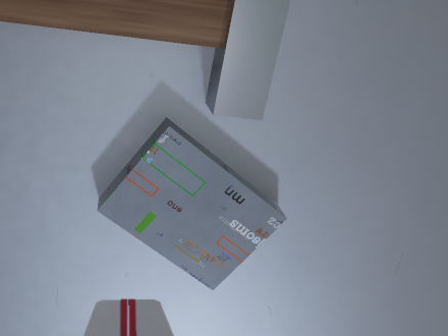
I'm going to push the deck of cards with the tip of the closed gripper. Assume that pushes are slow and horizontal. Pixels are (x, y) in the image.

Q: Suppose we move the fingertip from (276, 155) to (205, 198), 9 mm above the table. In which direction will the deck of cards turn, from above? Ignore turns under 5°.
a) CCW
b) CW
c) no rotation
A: c
